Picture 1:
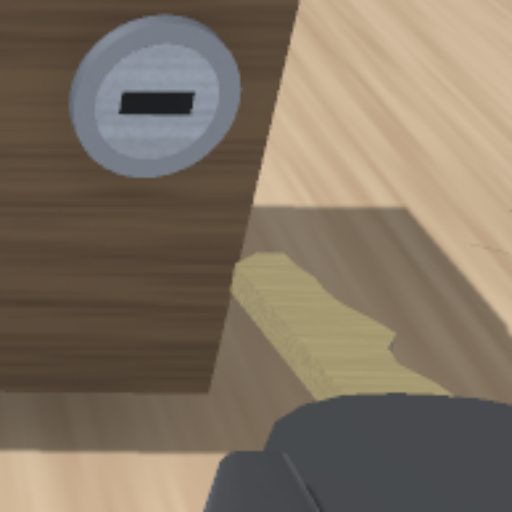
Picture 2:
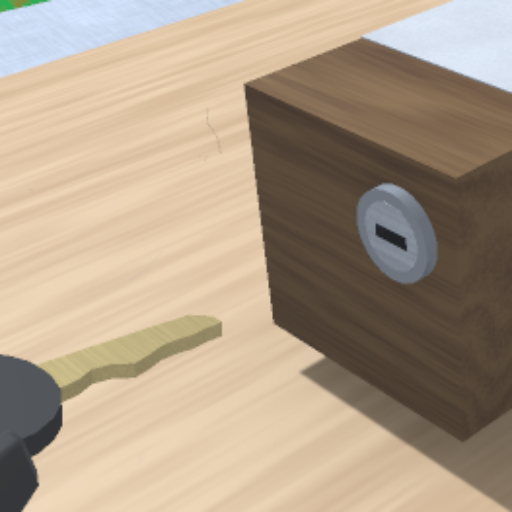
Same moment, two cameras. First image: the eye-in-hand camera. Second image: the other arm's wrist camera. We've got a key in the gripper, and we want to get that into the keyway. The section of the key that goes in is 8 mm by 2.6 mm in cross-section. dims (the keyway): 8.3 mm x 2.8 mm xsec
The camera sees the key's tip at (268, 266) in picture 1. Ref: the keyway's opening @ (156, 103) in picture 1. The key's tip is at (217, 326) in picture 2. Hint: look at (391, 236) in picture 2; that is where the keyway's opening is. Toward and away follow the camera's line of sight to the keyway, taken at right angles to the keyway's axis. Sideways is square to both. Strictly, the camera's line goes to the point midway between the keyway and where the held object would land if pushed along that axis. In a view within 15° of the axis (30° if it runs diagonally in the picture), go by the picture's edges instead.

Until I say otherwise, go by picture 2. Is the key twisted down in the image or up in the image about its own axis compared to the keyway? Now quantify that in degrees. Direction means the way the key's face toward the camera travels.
0 deg
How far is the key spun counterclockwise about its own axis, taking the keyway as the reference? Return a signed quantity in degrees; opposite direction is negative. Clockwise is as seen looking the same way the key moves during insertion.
0
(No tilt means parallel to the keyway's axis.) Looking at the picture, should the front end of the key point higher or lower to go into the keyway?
higher
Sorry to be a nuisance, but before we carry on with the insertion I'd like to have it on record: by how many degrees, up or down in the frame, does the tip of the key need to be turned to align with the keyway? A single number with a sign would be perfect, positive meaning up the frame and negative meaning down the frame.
+8°
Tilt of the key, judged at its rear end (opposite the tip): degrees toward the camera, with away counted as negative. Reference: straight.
5°
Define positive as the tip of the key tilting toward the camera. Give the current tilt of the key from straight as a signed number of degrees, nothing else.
-5
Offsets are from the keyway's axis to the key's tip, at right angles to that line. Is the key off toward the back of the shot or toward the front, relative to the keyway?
Toward the front
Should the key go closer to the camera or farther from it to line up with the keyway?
Farther
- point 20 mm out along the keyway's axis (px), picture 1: (203, 180)
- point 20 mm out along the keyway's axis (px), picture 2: (306, 281)
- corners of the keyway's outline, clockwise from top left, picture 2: (375, 222), (406, 238), (406, 251), (376, 235)
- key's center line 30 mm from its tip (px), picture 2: (46, 384)
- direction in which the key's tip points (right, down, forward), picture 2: [0.71, -0.24, 0.66]
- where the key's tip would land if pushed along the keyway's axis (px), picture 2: (392, 234)
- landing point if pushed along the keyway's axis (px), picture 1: (162, 96)
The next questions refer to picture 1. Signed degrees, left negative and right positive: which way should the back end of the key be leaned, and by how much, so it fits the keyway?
-4°
